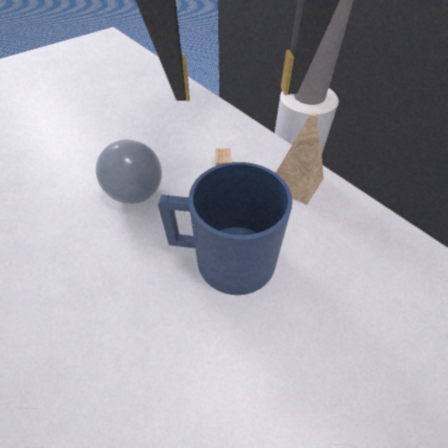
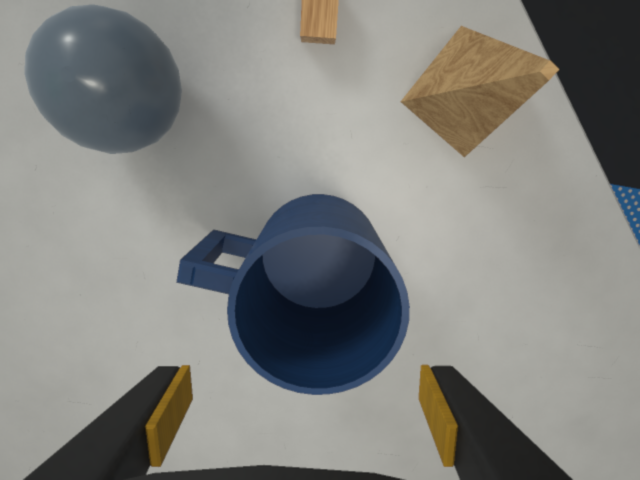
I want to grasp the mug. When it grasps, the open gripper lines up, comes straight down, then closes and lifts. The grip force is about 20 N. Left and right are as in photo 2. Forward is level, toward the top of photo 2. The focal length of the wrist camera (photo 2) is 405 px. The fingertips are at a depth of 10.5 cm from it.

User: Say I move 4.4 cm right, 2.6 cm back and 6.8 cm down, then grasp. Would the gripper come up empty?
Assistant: Yes
